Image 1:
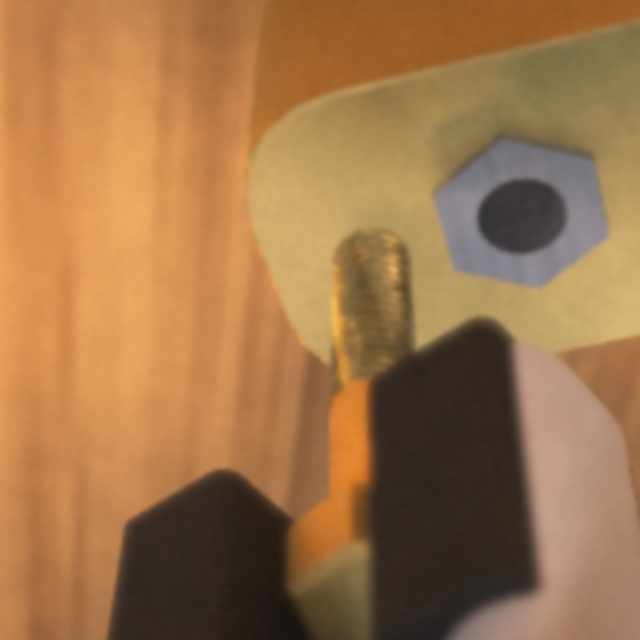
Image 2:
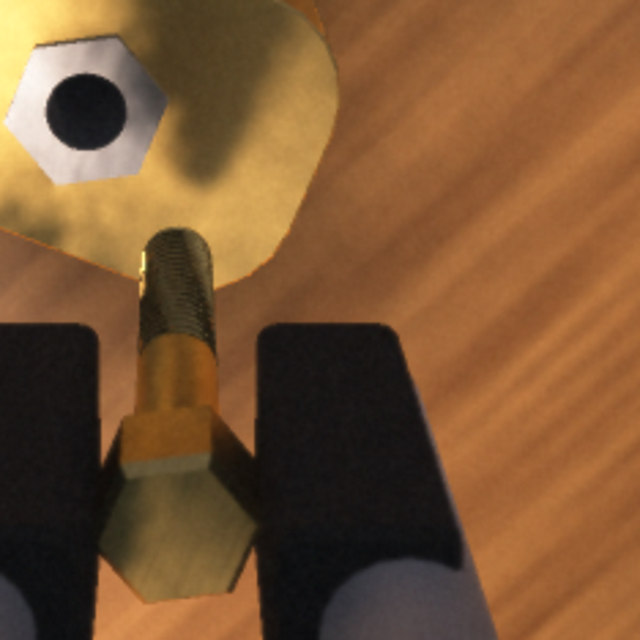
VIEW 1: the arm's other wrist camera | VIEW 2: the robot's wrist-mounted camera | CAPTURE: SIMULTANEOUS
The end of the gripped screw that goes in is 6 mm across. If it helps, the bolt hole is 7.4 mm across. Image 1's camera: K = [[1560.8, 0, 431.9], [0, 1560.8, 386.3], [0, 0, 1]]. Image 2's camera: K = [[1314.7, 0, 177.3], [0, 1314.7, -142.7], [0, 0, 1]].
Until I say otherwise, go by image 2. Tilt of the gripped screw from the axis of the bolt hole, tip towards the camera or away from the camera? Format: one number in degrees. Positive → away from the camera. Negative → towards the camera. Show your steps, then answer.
If it were straight, the gripped screw would be seen about 27° from end-on
It's seen about 27° from end-on
Its rear end leans 27 - 27 = 0°
So: 0

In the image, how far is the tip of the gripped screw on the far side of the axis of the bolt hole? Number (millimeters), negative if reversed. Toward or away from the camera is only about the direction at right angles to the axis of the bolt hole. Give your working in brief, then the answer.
Image 2: tip at (177, 257), bolt hole at (86, 112)
Image 1: tip at (372, 258), bolt hole at (522, 217)
Let g be the gap along the axis, d the offset away from image 2's camera, and s the offset to the right in image 2
s ≈ 9.1 mm
In image 2 it looks 10.5 mm out along the axis: 0.36 g + 0.93 d - 0.1 s = 10.5
In image 1 it looks 1.4 mm out along the axis: 0.57 g - 0.76 d + 0.31 s = 1.4
Solving: g = 9.1 mm, d = 8.7 mm
So: 8.7

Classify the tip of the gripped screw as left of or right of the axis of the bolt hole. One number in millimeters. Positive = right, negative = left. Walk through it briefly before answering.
Tip at (177, 257), bolt hole at (86, 112)
Gap along the axis ≈ 9.2 mm
Pushed straight in, it lands at (177, 210)
Its miss has a component of 99.1 px right
Scale that way ≈ 10.95 px/mm
Offset = 99.1 / 10.95 = 9.1 mm
So: 9.1
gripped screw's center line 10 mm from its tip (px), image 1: (373, 341)
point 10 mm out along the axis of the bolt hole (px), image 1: (532, 291)
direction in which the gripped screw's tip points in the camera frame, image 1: [-0.04, -0.65, 0.76]
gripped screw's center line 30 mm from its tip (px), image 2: (177, 482)
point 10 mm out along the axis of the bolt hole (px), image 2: (78, 155)
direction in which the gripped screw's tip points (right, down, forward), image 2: [0.00, -0.17, 0.99]
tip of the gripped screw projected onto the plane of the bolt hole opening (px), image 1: (371, 191)
